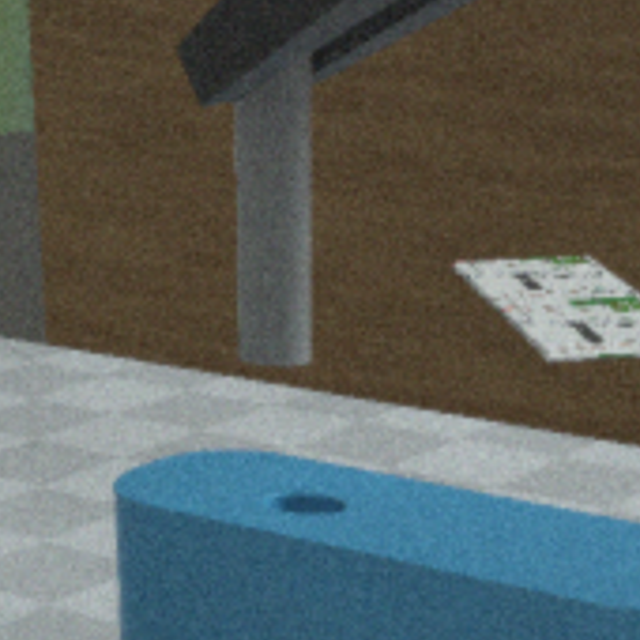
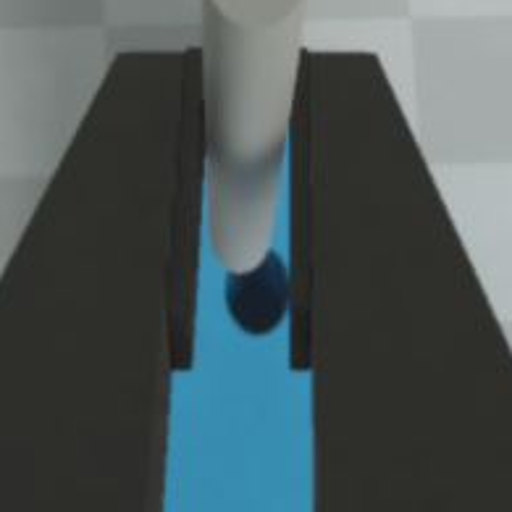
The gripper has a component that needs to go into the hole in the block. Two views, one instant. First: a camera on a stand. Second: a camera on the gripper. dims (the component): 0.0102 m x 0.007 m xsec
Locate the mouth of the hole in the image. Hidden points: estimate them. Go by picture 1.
(304, 503)
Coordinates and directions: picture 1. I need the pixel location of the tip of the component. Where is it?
(274, 359)
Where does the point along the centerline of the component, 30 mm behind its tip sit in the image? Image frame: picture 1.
(273, 109)
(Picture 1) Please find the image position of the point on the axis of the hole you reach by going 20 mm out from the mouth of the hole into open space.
(304, 347)
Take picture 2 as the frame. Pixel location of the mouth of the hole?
(256, 287)
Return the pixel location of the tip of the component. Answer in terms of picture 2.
(240, 226)
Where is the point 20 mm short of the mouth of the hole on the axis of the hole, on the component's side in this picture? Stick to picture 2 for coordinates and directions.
(255, 253)
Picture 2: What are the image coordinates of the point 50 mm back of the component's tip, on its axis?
(249, 66)
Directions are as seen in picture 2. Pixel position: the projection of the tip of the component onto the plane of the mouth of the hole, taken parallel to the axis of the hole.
(242, 260)
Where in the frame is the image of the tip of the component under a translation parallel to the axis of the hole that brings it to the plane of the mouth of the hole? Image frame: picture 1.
(276, 501)
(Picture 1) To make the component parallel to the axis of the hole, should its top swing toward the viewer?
yes
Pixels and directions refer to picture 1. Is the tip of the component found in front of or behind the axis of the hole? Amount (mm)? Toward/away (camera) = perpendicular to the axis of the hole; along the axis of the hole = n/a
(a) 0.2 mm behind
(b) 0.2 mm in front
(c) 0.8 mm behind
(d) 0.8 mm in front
c
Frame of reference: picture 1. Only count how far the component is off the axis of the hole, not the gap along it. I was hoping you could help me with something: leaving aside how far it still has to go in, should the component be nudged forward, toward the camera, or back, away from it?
forward
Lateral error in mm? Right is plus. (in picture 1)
-3.7 mm
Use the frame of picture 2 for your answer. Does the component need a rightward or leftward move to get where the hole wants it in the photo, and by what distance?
Rightward, 1.7 mm
